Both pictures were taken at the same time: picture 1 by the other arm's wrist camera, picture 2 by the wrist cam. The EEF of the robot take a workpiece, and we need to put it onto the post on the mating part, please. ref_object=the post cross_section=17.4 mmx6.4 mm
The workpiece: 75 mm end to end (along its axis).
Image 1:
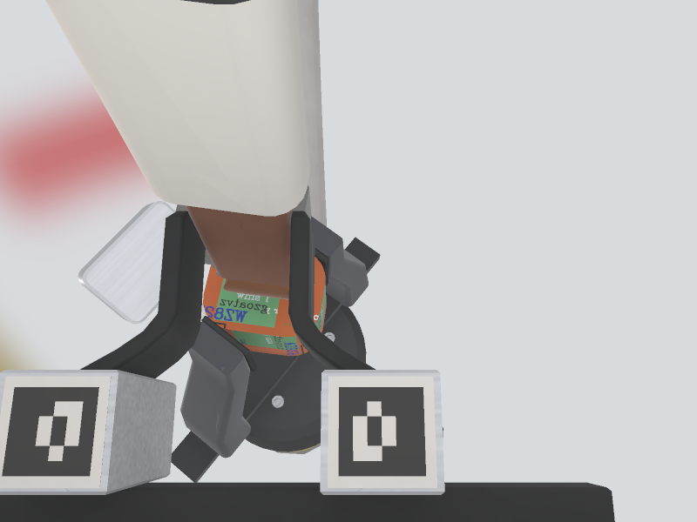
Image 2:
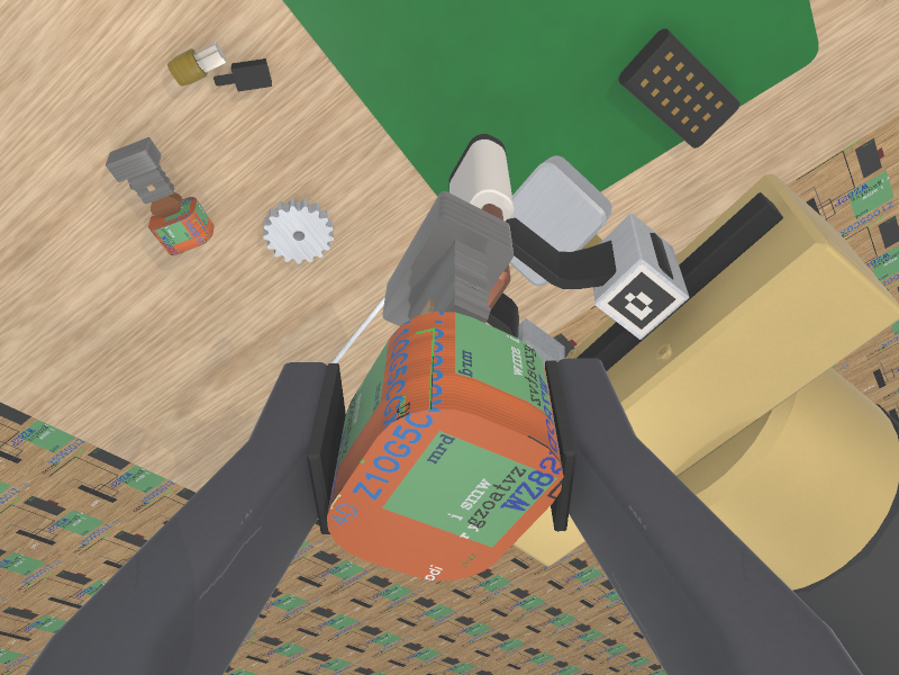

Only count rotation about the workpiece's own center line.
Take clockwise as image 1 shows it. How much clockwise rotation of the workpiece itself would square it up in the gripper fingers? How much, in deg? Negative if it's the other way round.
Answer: 30

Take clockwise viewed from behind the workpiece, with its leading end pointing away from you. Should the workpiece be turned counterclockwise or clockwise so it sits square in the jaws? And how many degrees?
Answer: Counterclockwise, 30°

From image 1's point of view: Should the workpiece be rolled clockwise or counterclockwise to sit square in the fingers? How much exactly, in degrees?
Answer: Clockwise, 30°

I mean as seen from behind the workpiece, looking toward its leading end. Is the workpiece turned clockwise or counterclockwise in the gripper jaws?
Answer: Clockwise
